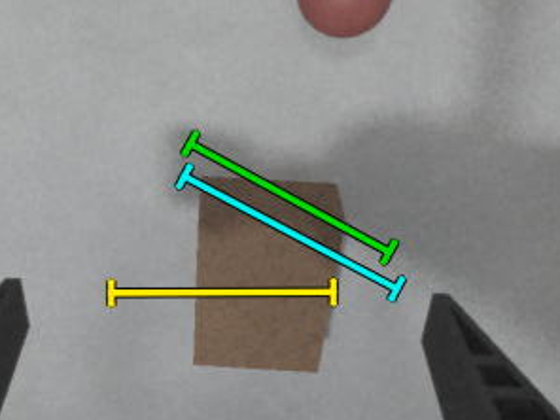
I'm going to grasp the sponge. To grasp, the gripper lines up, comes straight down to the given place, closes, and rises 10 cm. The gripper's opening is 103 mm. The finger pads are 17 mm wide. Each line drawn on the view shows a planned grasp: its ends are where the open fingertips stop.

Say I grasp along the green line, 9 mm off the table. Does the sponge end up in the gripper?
No.
